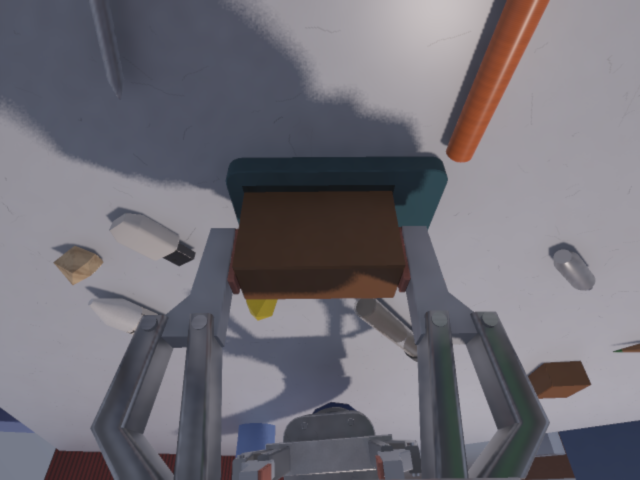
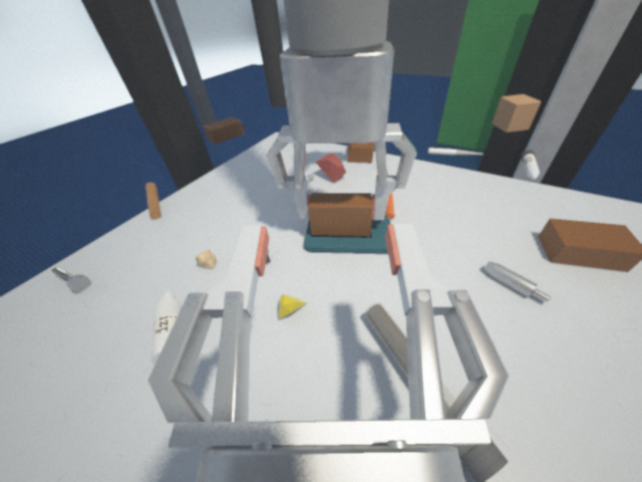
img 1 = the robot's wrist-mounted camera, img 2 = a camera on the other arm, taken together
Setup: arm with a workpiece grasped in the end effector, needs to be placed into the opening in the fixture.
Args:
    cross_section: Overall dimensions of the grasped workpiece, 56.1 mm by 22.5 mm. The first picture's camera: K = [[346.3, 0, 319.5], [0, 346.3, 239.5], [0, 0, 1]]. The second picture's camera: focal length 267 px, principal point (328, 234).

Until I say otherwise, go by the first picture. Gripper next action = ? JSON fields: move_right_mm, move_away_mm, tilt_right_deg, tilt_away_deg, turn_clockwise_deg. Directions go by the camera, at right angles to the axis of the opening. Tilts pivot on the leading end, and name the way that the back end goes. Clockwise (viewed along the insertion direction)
{"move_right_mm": 0.2, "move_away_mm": -0.5, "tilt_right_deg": 0, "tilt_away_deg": 0, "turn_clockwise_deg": 0}
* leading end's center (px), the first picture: (318, 210)
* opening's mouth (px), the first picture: (318, 206)
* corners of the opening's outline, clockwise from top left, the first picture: (241, 185), (395, 184), (385, 225), (252, 225)
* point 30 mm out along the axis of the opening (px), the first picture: (319, 270)
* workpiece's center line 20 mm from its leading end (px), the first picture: (318, 250)
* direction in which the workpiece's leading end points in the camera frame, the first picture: [-0.01, -0.80, 0.59]
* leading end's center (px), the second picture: (341, 228)
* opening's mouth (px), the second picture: (341, 228)
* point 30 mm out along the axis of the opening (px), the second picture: (340, 204)
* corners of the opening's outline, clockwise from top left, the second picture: (314, 220), (370, 221), (371, 237), (311, 236)
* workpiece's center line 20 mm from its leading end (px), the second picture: (341, 212)
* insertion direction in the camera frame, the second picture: [0.06, 0.73, 0.68]
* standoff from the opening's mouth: 1.2 mm
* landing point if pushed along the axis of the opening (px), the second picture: (341, 229)
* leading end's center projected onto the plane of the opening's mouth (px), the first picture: (318, 207)
